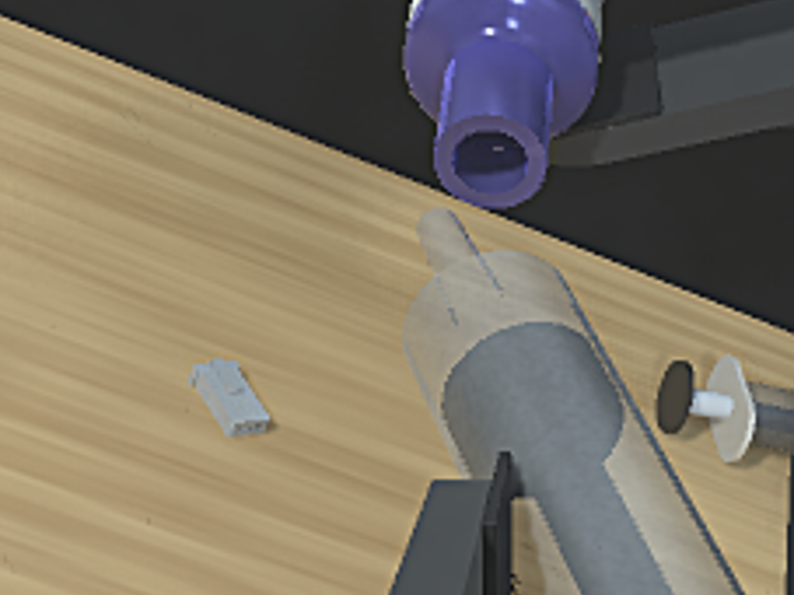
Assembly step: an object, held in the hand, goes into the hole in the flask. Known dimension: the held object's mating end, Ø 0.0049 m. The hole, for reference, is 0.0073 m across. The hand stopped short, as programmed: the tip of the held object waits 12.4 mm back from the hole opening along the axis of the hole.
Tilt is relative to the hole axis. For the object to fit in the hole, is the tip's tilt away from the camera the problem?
Yes
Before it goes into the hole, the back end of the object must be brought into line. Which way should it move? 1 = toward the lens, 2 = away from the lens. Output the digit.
2
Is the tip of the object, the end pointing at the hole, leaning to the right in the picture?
No
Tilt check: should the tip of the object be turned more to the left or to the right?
right
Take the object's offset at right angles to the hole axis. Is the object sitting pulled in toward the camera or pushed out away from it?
Pulled in toward the camera, 0.9 mm.
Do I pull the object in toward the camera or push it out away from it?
Push it out away from the camera, 0.9 mm.
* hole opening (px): (490, 162)
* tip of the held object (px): (436, 225)
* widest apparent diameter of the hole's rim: 76 px
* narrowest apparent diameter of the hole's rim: 63 px
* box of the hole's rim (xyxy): [452, 130, 527, 193]
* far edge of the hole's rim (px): (485, 193)
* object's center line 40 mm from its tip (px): (583, 509)
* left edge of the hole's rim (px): (452, 157)
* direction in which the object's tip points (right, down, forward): [-0.35, -0.64, 0.68]
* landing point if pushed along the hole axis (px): (447, 148)
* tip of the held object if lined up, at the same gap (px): (481, 240)
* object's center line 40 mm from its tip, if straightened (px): (393, 535)
